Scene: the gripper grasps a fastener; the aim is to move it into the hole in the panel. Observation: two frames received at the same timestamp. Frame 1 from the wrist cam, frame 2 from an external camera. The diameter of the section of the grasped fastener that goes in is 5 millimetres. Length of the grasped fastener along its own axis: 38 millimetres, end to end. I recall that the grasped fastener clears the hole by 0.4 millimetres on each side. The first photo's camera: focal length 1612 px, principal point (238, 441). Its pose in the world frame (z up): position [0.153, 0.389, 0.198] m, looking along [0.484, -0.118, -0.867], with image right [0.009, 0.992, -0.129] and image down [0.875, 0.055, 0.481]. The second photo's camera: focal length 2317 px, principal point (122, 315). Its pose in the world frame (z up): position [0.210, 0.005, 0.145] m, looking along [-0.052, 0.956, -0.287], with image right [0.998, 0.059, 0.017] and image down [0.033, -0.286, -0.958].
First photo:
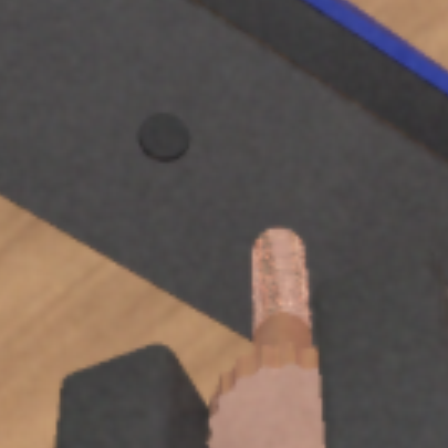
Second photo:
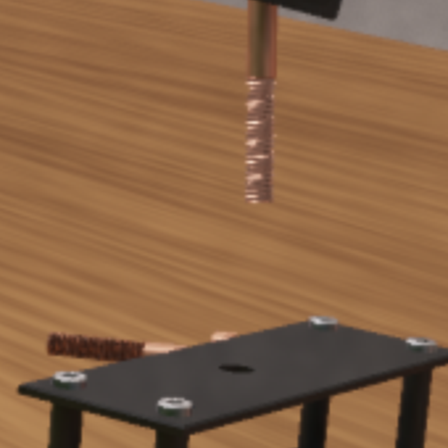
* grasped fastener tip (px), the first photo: (278, 250)
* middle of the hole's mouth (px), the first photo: (164, 137)
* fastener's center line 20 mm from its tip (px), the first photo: (282, 337)
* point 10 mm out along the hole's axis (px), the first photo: (156, 174)
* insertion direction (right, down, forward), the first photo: [0.04, -0.54, 0.84]
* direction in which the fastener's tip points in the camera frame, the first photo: [0.00, -0.47, 0.88]
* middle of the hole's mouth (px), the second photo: (236, 368)
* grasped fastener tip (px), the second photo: (259, 201)
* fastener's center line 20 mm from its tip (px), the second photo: (261, 78)
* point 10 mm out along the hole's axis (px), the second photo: (242, 307)
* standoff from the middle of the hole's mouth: 25.3 mm
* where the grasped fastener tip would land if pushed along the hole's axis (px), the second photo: (244, 352)
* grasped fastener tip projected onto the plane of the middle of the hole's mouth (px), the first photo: (282, 149)

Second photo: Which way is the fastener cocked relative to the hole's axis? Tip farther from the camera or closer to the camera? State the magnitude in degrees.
2.0° closer

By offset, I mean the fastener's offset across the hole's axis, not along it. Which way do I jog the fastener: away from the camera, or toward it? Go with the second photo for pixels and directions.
toward

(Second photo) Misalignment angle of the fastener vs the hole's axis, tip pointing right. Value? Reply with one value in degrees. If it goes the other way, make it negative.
+4.3

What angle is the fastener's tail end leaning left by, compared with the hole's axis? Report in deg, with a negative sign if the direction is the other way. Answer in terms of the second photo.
+4.3

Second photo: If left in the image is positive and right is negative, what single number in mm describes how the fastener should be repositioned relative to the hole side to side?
+1.1 mm

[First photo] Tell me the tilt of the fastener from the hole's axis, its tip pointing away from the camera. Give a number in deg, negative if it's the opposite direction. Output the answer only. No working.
+4.5

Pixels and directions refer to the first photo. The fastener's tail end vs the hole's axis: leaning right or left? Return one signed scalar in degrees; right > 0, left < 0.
+1.5
